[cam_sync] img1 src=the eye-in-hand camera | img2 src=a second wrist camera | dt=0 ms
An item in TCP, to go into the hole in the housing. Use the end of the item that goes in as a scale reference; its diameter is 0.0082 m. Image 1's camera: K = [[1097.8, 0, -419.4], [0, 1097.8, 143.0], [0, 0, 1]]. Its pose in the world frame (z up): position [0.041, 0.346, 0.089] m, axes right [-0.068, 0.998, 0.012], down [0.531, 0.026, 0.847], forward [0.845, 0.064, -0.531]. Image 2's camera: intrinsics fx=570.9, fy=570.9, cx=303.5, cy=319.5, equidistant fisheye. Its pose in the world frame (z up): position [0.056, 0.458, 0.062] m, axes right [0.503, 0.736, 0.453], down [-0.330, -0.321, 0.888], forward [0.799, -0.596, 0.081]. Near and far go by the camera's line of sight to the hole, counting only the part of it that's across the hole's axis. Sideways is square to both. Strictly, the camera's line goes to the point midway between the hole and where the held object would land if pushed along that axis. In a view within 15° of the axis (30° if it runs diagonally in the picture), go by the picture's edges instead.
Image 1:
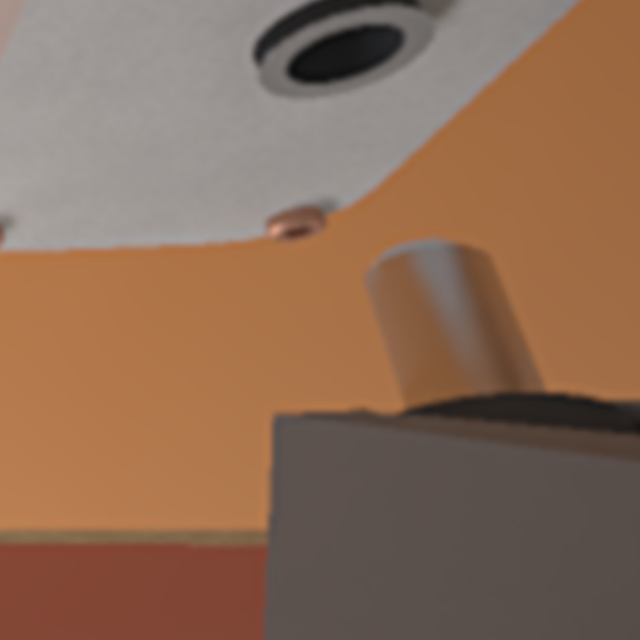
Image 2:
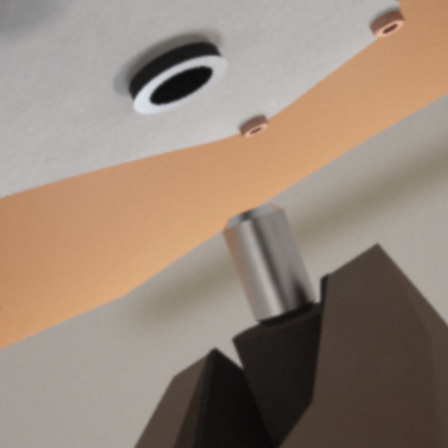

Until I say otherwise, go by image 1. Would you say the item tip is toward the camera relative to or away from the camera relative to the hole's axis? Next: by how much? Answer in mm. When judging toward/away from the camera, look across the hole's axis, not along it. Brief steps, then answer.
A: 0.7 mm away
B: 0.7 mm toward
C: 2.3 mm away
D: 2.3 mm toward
Image 1: tip at [421, 257], hole at [344, 55]
Image 2: tip at [249, 211], hole at [181, 85]
Let g be the gap along the axis, d the offset away from image 1's camera, and s the offset to the right in image 1
s ≈ -1.1 mm
In image 1 it looks 16.4 mm out along the axis: 0.87 g + 0.48 d = 16.4
In image 2 it looks 0.5 mm across the axis (right is positive): 0.99 d + 0.14 s = 0.5
Solving: g = 18.5 mm, d = 0.7 mm
Final answer: A

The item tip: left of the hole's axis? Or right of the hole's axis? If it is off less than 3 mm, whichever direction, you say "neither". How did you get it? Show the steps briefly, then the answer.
Tip at [421, 257], hole at [344, 55]
Gap along the axis ≈ 18.4 mm
Pushed straight in, it lands at [330, 63]
Its miss has a component of 15.6 px left
Scale that way ≈ 14.12 px/mm
Offset = 15.6 / 14.12 = 1.1 mm
Final answer: neither

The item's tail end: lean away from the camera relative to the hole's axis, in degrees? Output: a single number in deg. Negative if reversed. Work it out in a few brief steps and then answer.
If it were straight, the item would be seen about 70° from end-on
It's seen about 63° from end-on
Its tail end leans 70 - 63 = 7° toward the camera, so its tip points away from the camera
Final answer: -7
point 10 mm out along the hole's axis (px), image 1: [391, 155]
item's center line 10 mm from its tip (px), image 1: [466, 380]
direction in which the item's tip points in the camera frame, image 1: [0.11, -0.82, 0.57]
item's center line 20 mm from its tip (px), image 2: [305, 362]
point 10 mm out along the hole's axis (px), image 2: [215, 152]
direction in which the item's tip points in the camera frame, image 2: [-0.34, -0.93, -0.12]
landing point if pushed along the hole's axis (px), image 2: [186, 86]

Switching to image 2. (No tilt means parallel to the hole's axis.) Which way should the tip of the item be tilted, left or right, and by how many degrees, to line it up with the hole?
Left, 7 degrees

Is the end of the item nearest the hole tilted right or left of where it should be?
right

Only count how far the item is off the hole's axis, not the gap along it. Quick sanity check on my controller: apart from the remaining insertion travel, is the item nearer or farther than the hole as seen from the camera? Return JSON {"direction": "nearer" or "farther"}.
{"direction": "farther"}

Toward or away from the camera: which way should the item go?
Toward the camera
